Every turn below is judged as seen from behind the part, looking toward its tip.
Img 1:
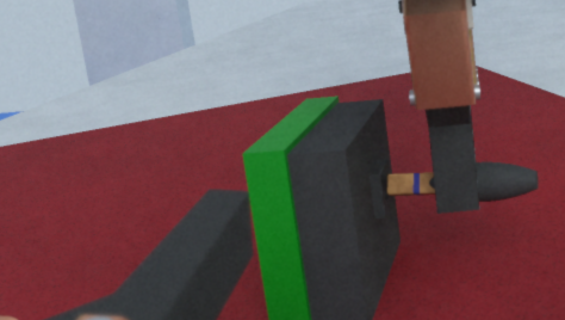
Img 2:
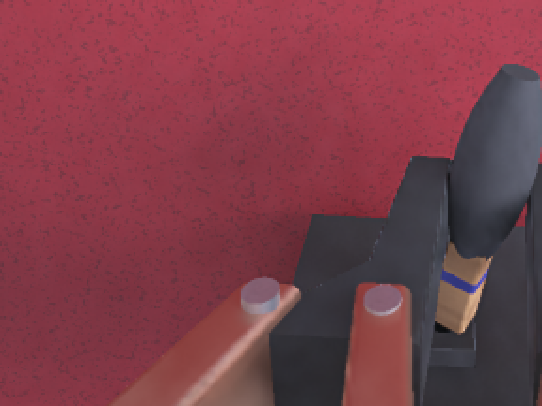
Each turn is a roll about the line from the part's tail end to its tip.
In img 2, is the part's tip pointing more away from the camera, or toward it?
away

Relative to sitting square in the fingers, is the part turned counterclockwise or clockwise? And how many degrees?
clockwise, 21°
